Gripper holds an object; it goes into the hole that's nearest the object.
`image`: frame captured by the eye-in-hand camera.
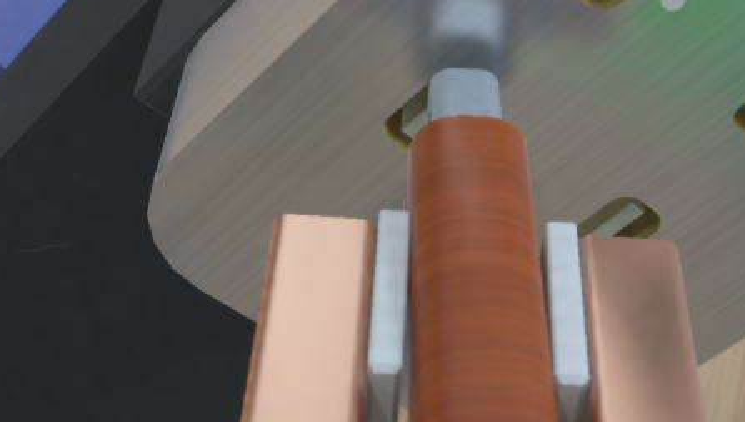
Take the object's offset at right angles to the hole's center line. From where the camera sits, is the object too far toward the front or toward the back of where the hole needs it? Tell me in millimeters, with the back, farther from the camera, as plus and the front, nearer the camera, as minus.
-2 mm
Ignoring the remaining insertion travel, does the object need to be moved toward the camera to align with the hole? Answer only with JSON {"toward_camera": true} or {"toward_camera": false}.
{"toward_camera": false}
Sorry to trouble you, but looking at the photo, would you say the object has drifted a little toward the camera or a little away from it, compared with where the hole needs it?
toward
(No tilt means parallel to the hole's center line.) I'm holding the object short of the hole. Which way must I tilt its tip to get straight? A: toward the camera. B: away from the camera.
B
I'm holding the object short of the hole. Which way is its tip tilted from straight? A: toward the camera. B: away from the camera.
A
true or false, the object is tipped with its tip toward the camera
true
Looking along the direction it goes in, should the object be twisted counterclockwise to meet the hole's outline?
No.
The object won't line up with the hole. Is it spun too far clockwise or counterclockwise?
It's spun 38° too far counterclockwise.
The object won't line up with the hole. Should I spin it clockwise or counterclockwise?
Spin it 38° clockwise.
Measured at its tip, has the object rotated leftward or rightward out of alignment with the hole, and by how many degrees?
Leftward, 3°
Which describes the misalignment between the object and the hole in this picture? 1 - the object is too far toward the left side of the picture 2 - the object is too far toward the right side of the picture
2
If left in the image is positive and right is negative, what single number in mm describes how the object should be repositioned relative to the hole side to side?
+2 mm
